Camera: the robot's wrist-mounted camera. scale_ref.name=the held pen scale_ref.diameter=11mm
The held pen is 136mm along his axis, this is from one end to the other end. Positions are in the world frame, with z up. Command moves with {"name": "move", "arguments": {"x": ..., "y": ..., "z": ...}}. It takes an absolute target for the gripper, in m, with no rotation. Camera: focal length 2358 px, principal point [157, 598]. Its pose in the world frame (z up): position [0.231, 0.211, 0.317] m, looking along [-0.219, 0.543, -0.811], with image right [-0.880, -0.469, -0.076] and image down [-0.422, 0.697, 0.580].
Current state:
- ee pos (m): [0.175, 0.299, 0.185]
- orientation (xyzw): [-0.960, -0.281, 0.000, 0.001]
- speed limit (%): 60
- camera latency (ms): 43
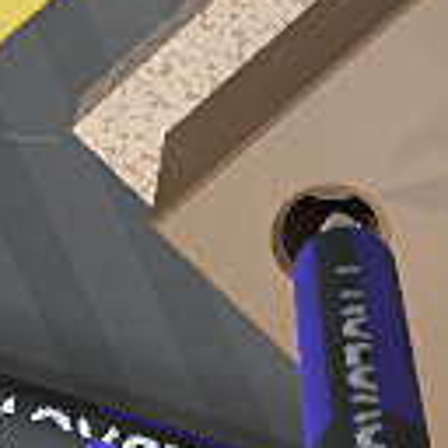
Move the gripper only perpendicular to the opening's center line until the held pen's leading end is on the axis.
{"name": "move", "arguments": {"x": 0.173, "y": 0.304, "z": 0.185}}
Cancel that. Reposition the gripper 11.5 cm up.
{"name": "move", "arguments": {"x": 0.175, "y": 0.299, "z": 0.300}}
